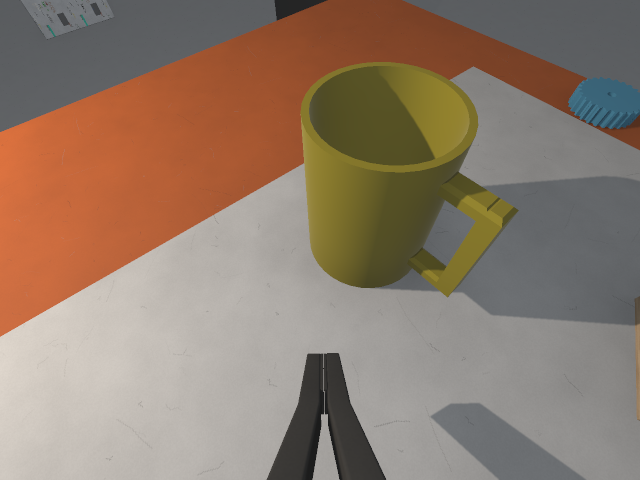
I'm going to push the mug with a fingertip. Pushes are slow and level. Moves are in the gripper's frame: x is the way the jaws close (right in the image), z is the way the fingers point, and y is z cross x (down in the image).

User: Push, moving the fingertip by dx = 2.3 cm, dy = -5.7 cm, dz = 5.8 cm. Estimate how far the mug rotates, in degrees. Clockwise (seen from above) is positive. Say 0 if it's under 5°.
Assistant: 8
